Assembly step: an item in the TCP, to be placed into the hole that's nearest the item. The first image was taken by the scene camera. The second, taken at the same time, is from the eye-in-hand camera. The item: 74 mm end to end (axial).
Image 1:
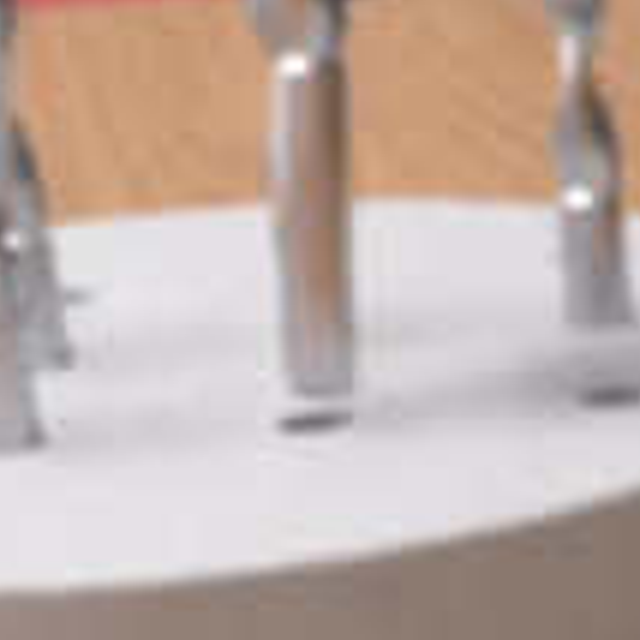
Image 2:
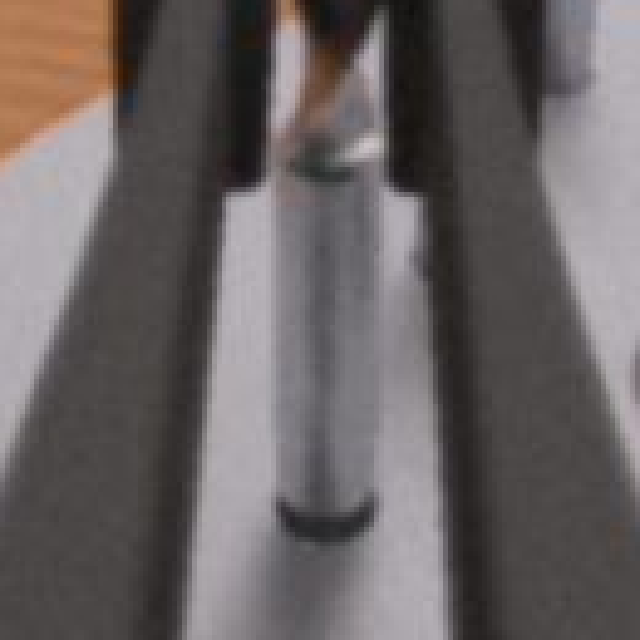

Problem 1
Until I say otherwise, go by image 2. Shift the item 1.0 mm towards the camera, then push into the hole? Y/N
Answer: No. That move goes the wrong way. Swing the item's top 5 degrees away from the camera, pivoting on its bottom. Move the item 1.0 mm away from the camera. Then slide it straight in.
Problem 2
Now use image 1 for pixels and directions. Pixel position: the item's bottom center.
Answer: (320, 391)
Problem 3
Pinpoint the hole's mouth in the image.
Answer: (314, 421)
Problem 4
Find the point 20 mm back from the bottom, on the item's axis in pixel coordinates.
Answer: (313, 192)
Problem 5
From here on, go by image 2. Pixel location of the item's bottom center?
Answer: (325, 482)
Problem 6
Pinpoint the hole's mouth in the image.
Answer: (325, 502)
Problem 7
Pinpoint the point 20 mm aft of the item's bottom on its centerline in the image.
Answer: (327, 284)
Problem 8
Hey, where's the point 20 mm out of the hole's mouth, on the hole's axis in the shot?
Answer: (329, 290)
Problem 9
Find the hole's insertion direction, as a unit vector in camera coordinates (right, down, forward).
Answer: [-0.01, 0.89, 0.45]
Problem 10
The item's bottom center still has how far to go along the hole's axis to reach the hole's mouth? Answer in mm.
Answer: 3.0 mm
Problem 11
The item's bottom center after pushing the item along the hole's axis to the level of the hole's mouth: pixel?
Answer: (325, 512)
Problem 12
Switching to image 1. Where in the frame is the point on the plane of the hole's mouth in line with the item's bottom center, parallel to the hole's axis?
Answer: (323, 419)
